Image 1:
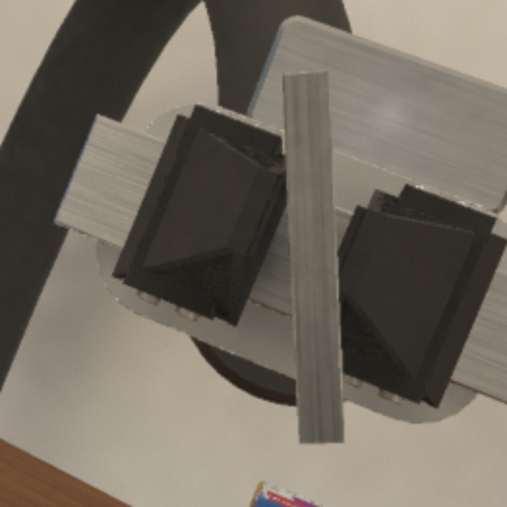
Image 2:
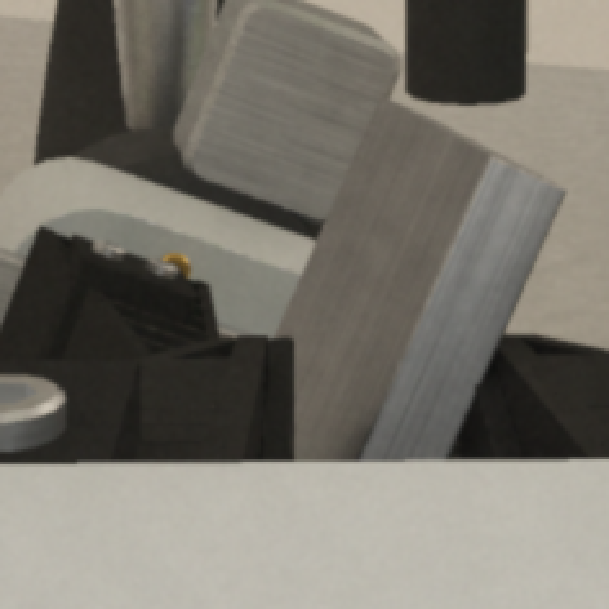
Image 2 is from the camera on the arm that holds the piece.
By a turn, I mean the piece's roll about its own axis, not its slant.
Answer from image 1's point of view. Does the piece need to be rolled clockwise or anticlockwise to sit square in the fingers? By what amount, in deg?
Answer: 25° clockwise
